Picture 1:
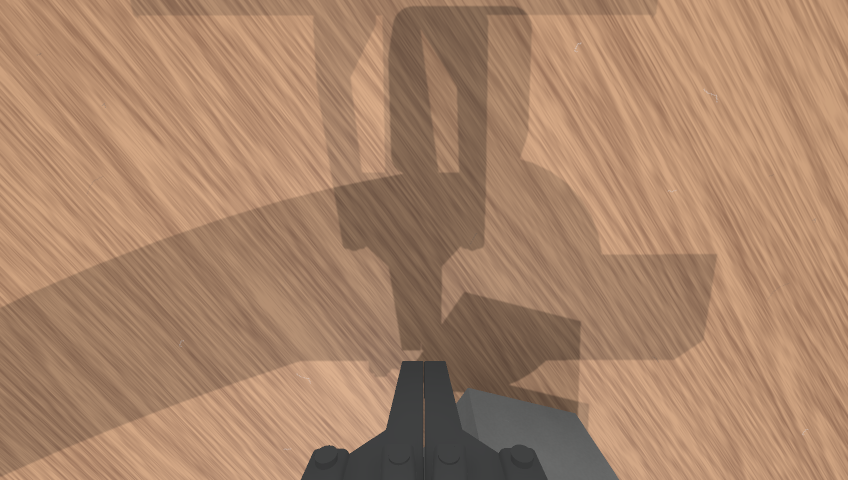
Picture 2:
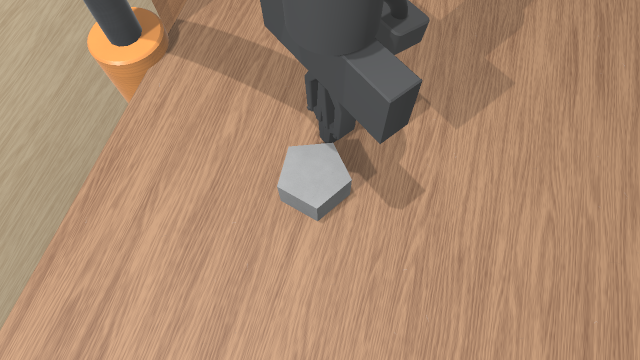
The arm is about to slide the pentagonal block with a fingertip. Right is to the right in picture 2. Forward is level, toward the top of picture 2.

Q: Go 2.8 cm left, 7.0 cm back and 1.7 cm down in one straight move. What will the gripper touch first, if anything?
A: The pentagonal block
